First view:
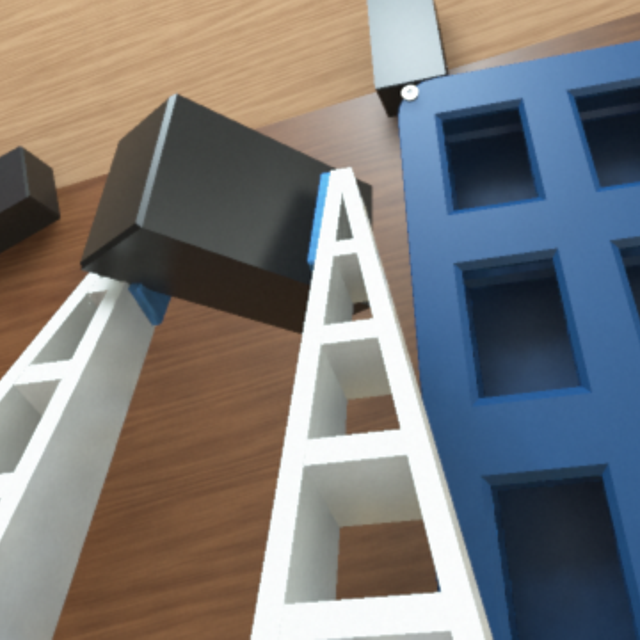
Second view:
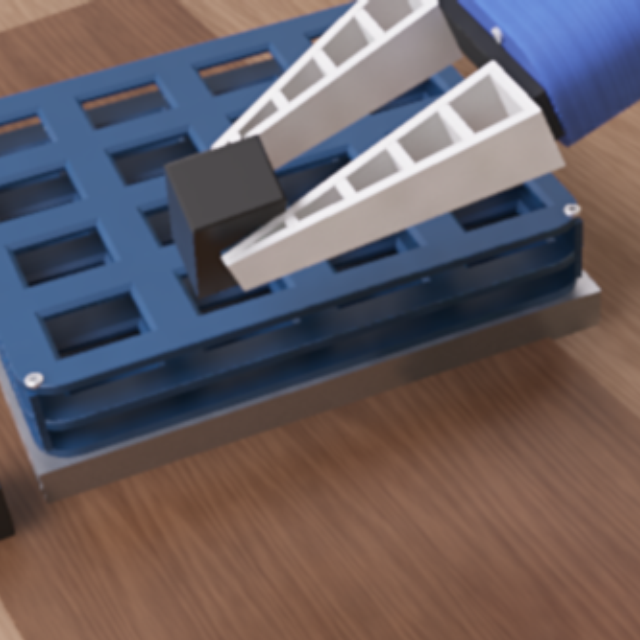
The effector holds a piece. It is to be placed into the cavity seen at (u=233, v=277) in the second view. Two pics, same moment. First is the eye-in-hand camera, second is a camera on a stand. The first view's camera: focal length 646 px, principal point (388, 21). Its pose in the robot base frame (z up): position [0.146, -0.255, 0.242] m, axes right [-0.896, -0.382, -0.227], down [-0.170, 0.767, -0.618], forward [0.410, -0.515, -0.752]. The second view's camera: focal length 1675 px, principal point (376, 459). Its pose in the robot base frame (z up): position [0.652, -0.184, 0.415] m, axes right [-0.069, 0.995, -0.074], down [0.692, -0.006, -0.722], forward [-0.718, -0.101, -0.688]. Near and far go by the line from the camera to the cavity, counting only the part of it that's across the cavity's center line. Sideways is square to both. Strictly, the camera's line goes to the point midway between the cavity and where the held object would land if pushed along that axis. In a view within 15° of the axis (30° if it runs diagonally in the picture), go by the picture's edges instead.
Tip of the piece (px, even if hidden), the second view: (227, 253)
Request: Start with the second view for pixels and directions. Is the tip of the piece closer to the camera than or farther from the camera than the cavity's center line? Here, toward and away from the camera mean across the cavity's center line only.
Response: Closer
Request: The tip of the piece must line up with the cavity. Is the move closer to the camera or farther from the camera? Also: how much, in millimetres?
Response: 39.4 mm farther
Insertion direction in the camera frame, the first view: [0.23, 0.62, 0.75]
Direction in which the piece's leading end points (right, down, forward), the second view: [-0.07, 0.25, 0.97]
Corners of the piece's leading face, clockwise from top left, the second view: (176, 239), (255, 210), (279, 268), (200, 297)
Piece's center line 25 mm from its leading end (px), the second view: (226, 224)
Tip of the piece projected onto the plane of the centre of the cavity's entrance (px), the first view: (380, 305)
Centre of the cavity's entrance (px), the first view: (517, 322)
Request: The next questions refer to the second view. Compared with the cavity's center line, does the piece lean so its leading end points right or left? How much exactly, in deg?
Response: 3° left
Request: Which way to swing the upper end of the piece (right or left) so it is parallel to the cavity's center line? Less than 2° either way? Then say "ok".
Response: Left
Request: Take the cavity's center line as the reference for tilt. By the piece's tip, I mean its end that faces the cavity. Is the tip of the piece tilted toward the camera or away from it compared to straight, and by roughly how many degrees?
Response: Away from the camera, 33°
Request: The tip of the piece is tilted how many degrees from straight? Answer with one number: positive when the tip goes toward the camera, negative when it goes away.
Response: -33°
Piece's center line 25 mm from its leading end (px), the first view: (259, 227)
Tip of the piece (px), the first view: (342, 259)
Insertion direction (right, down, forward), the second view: [0.07, 0.72, 0.69]
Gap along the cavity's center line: 39.5 mm
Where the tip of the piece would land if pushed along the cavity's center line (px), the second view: (243, 345)
